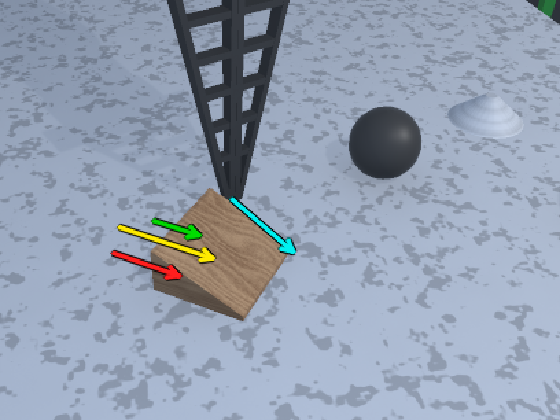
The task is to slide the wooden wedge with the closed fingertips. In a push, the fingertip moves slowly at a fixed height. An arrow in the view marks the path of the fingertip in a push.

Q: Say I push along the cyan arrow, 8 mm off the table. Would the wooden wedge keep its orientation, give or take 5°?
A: No.
